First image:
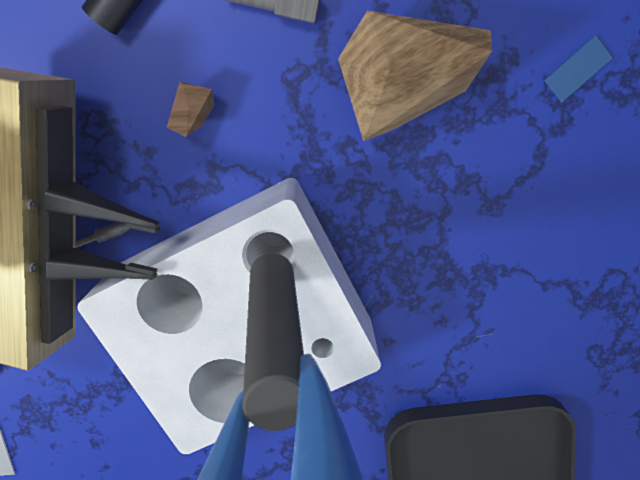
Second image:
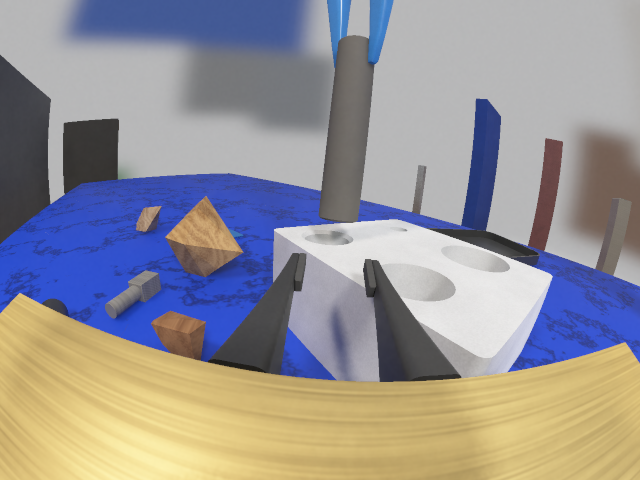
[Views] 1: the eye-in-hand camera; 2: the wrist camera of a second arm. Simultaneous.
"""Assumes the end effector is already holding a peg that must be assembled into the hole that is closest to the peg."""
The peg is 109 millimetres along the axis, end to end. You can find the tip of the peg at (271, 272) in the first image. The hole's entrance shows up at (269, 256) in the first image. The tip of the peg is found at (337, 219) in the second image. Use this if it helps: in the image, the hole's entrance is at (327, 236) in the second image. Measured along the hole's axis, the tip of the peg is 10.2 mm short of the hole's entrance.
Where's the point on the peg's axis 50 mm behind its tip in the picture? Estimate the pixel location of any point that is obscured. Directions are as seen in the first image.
(273, 319)
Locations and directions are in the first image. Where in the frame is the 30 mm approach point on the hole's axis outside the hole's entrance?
(265, 277)
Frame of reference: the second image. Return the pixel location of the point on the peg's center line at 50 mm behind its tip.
(347, 132)
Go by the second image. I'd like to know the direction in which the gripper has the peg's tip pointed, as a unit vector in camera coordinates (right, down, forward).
[-0.11, 0.97, 0.21]
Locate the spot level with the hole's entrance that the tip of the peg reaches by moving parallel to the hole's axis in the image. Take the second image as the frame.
(336, 236)
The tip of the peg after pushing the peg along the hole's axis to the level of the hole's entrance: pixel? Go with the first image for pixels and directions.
(273, 265)
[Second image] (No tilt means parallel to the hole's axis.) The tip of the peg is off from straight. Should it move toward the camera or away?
away
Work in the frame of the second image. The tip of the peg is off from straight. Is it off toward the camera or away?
toward
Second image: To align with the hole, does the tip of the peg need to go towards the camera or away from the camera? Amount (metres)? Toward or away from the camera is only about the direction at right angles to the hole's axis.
towards, 0.002 m
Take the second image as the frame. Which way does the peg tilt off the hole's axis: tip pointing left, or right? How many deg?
left, 1°
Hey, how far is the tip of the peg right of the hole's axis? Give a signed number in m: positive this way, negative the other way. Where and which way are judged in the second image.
0.005
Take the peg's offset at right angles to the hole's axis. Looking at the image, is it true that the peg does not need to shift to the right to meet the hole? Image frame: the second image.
Yes
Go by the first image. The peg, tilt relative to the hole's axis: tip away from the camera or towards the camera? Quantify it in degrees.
towards, 1°
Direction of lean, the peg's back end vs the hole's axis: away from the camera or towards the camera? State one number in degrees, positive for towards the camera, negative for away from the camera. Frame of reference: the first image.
-1
